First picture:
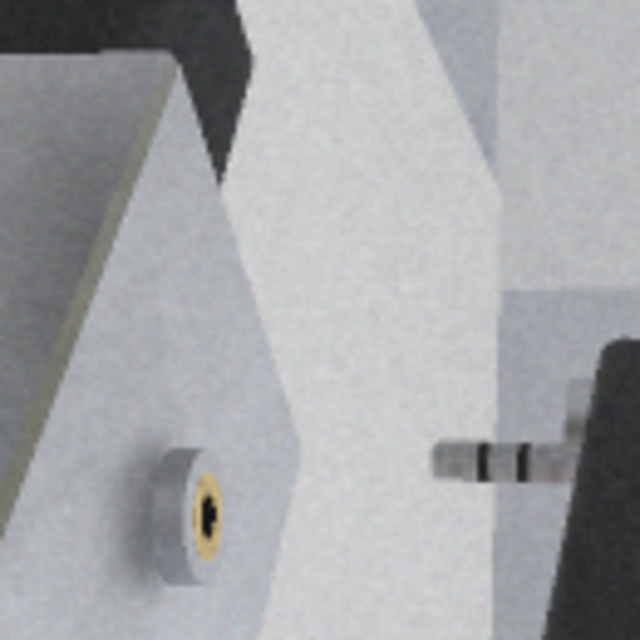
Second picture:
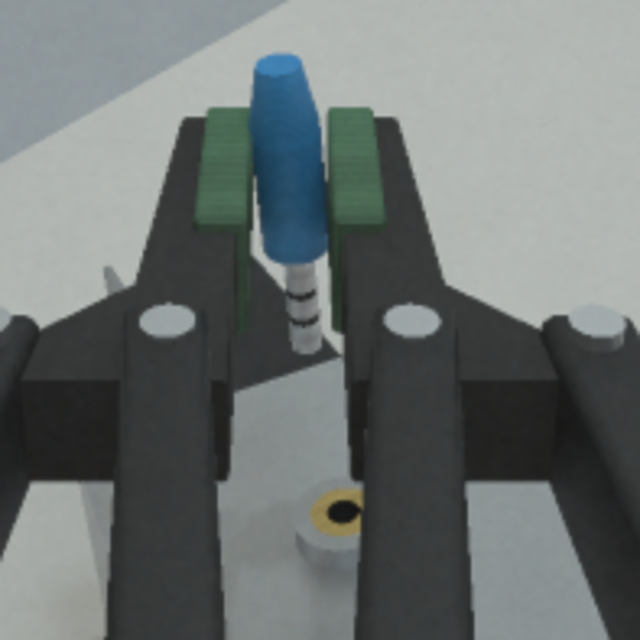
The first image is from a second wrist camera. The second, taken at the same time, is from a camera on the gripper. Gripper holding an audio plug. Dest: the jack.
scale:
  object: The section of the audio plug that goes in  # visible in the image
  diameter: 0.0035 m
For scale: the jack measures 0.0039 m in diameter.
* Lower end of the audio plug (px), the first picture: (433, 460)
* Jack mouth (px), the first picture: (207, 516)
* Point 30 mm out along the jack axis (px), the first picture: (558, 510)
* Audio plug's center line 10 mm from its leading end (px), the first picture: (546, 463)
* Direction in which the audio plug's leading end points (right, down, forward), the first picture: [-1.00, -0.03, 0.04]
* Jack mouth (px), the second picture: (343, 512)
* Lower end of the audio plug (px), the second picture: (307, 347)
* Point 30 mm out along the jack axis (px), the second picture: (314, 288)
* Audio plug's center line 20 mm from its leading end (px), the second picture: (292, 198)
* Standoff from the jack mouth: 18.5 mm
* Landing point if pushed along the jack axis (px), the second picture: (325, 479)
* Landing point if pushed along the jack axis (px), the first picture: (222, 464)

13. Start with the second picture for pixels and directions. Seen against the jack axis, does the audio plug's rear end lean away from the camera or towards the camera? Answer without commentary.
Towards

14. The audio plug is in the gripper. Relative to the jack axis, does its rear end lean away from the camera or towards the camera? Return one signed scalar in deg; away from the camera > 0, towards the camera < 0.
-3

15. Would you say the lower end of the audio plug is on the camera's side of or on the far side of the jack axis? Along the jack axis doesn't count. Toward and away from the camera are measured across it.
Far side

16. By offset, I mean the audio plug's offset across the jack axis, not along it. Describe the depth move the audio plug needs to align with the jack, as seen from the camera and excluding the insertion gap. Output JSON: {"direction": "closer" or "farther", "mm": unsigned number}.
{"direction": "closer", "mm": 5.8}

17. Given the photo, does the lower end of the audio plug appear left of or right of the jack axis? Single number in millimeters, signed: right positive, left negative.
-1.6

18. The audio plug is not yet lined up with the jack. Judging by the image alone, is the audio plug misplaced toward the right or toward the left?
Toward the left
